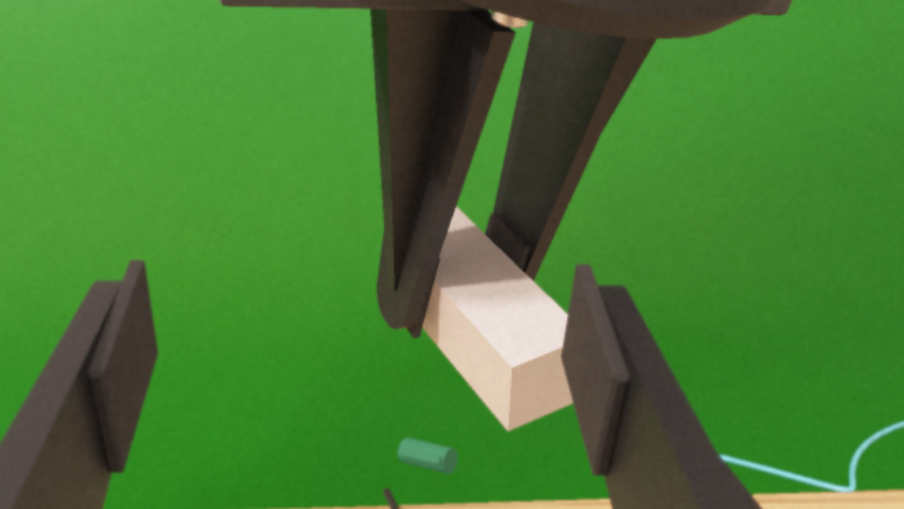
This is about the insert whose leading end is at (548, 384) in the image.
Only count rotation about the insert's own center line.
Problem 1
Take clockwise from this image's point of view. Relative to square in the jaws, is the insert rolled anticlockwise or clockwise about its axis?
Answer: anticlockwise

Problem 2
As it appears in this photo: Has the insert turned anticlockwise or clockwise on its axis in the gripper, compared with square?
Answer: anticlockwise

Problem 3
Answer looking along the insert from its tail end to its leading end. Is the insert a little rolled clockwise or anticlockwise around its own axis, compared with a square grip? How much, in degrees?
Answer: 13 degrees clockwise

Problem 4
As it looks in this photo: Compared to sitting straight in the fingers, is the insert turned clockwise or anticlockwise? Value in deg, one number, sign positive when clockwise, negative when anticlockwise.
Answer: -13
